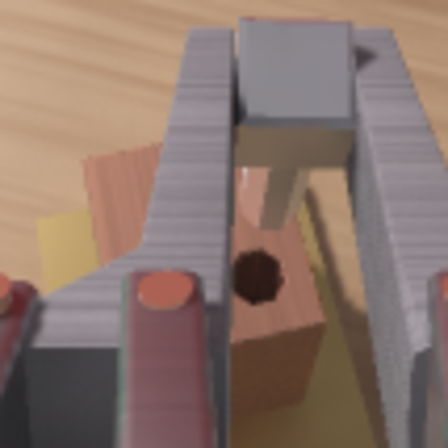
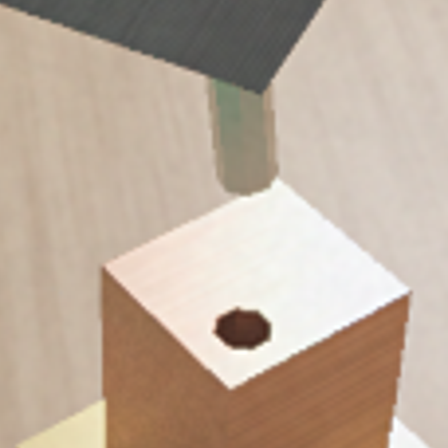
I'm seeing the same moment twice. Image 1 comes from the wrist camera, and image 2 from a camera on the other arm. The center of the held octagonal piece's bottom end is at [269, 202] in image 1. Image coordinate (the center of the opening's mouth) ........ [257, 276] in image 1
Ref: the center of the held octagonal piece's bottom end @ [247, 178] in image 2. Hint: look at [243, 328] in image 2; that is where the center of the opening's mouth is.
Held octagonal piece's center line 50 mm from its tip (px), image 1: [294, 82]
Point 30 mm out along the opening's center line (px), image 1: [266, 212]
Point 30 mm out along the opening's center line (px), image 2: [249, 203]
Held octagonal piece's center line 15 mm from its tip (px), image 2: [241, 110]
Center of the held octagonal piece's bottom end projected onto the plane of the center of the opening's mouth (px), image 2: [240, 330]
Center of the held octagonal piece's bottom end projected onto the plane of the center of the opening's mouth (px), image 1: [258, 280]

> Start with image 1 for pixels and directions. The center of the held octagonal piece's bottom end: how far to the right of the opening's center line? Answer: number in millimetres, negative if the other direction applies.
0

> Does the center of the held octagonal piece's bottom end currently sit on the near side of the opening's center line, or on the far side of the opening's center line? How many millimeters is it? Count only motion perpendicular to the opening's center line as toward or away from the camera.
Near side, 1 mm

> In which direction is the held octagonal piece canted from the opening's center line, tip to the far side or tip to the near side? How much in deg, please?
Far side, 7°

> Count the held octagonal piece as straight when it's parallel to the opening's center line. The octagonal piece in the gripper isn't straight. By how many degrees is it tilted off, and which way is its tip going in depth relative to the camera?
7°, tip away from the camera
